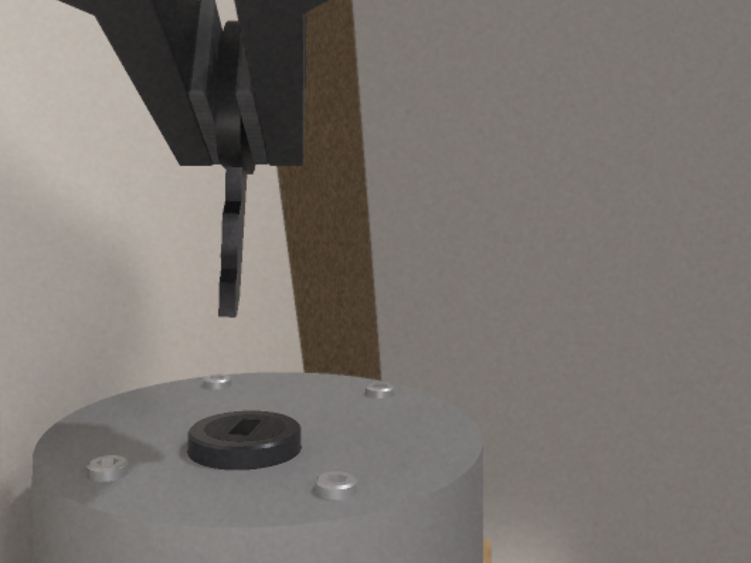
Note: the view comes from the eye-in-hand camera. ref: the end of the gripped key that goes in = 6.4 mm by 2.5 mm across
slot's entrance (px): [245, 427]
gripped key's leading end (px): [227, 316]
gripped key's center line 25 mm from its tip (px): [237, 151]
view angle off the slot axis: 72°
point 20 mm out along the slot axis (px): [246, 295]
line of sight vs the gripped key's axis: 88°
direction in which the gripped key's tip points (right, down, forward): [-0.03, 0.98, -0.19]
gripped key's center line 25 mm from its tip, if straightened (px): [229, 149]
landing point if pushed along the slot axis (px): [226, 435]

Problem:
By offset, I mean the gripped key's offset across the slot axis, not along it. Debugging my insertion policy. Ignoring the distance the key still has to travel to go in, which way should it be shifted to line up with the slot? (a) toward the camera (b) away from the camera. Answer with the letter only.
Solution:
b

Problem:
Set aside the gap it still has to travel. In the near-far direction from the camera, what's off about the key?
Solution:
It's too near the camera.

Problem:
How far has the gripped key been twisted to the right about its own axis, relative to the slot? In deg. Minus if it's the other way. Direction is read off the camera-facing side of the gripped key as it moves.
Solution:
10

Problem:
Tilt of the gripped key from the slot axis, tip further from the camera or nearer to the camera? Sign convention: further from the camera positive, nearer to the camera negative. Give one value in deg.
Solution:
-8

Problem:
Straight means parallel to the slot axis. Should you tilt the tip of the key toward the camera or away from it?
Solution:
away
